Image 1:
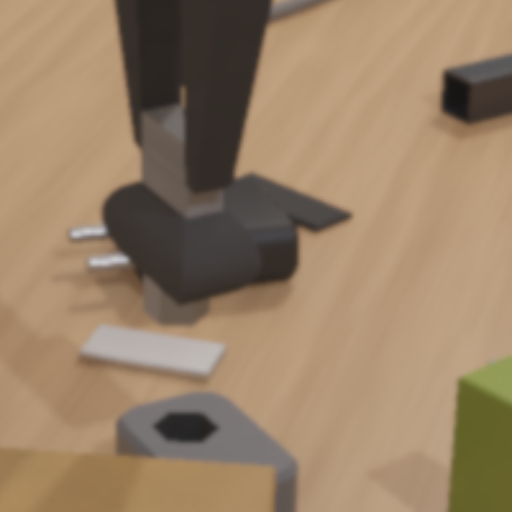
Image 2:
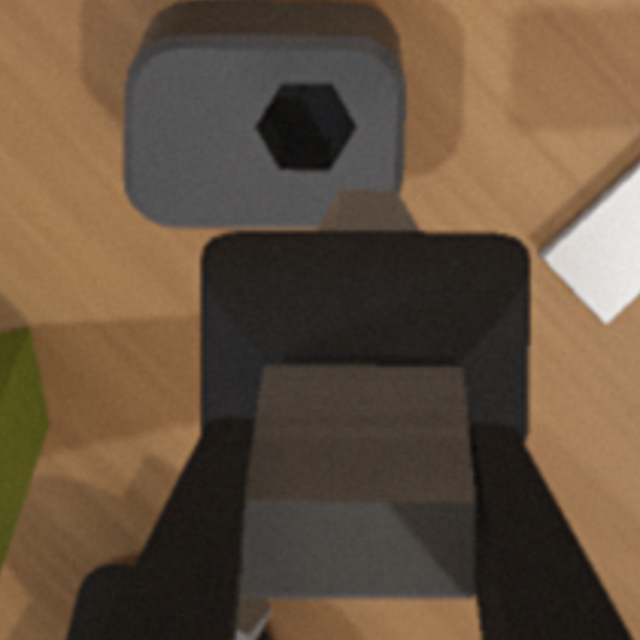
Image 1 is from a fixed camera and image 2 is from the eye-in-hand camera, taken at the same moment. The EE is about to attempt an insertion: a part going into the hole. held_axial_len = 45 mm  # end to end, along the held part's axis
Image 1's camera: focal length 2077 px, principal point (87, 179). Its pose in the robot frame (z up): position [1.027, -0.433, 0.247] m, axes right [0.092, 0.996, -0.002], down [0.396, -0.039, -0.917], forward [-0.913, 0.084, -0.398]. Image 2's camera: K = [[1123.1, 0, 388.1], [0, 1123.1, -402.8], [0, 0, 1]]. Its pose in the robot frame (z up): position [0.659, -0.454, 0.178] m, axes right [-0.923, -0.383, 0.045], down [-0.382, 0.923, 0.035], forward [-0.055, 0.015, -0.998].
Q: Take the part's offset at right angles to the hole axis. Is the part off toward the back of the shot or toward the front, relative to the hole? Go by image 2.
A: Toward the back
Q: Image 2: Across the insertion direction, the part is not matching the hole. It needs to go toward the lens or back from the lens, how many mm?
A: Toward the lens, 2 mm.
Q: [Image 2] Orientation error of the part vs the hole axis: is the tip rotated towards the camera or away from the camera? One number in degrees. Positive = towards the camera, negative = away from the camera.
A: 0
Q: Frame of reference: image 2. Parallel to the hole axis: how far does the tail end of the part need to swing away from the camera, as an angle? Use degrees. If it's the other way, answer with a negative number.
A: 0
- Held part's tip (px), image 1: (176, 312)
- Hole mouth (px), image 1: (185, 427)
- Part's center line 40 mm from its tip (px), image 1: (182, 147)
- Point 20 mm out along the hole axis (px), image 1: (187, 347)
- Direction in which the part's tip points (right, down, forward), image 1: [-0.02, 0.90, 0.44]
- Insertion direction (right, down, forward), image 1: [0.00, 0.92, 0.40]
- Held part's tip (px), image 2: (368, 237)
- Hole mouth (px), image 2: (306, 127)
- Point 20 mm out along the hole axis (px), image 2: (301, 204)
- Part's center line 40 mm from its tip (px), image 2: (360, 500)
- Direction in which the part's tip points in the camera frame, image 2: [0.00, -0.03, 1.00]
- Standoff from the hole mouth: 2.4 cm
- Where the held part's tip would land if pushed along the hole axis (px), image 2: (363, 139)
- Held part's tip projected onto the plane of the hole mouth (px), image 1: (174, 407)
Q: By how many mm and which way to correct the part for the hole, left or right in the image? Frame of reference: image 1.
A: 3 mm right
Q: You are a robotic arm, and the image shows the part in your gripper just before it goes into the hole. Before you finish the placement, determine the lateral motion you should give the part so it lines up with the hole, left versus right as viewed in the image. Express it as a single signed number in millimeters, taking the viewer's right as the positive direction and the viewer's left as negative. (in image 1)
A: +3 mm
